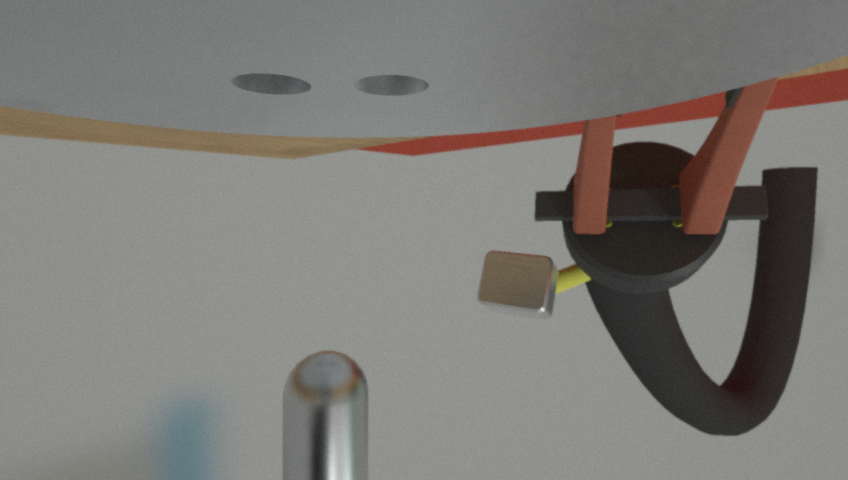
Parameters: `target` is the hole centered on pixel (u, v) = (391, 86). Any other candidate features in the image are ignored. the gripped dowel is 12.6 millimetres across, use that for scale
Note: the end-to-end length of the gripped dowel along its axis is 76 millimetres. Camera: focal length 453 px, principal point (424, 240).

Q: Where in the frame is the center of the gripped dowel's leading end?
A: (326, 352)

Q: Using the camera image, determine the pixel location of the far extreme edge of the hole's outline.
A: (389, 95)

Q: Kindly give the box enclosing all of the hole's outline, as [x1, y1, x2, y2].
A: [353, 74, 428, 95]

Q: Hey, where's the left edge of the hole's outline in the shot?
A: (353, 85)

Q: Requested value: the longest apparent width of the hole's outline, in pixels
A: 75

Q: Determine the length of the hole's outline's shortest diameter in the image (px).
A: 21

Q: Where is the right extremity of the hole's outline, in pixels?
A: (428, 87)

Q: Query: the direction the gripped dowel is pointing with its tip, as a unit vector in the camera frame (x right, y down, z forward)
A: [0.00, -1.00, 0.00]

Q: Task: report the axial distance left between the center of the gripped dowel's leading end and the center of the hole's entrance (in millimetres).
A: 42

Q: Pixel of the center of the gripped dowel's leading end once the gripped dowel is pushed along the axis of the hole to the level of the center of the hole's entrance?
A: (319, 62)

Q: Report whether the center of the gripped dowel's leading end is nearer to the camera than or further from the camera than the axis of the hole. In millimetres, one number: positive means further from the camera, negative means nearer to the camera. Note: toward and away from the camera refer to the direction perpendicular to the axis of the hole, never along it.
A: -11

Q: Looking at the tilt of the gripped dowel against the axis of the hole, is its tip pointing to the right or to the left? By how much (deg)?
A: 1.2° right

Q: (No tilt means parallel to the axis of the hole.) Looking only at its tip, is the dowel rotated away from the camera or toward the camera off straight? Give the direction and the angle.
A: Away from the camera, 3.7°

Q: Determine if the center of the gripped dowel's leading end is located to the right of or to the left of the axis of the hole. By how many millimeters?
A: 11 mm left

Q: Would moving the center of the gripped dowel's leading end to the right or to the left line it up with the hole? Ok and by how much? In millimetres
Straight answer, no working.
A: 11 mm right
